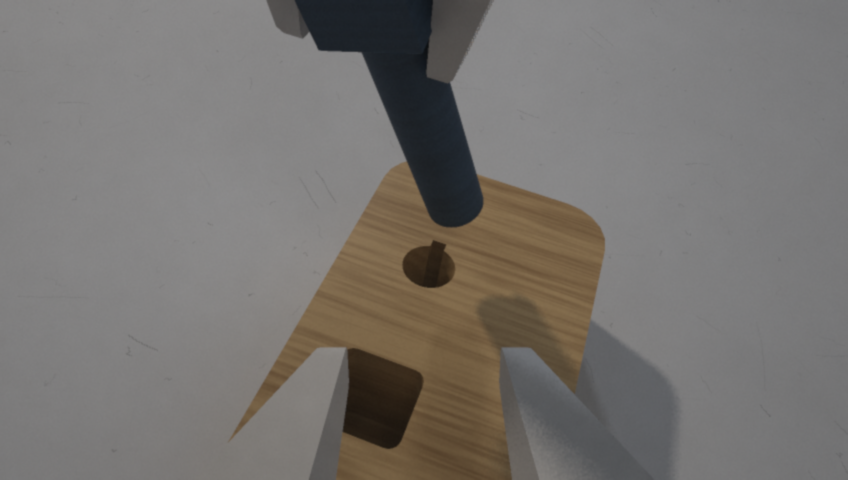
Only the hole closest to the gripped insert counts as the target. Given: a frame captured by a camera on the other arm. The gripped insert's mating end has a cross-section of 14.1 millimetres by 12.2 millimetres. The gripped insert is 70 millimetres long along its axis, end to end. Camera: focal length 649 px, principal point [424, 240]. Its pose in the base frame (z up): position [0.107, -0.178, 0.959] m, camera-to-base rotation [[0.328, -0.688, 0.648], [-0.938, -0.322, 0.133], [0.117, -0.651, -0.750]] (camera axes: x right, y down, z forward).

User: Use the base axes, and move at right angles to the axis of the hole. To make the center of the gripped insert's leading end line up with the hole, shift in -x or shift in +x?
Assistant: -x
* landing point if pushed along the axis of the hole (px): [442, 261]
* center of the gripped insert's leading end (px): [455, 204]
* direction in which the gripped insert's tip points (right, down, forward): [0.25, 0.55, 0.80]
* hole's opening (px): [428, 266]

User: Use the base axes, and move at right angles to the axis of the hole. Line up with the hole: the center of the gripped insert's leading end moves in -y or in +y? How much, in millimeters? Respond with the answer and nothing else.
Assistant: 2.5 mm +y

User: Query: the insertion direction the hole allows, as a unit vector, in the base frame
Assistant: [0.00, 0.00, -1.00]

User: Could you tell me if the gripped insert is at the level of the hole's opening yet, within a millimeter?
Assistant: no

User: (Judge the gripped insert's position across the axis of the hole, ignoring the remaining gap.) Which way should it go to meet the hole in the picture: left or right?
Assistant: Left

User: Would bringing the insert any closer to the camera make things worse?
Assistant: No
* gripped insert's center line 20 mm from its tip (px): [433, 141]

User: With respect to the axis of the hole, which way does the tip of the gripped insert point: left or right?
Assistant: right
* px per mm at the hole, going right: 4.3

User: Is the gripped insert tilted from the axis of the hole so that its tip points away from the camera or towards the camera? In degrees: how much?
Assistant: 11° away

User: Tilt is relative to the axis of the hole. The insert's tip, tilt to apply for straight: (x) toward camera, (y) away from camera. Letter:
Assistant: x
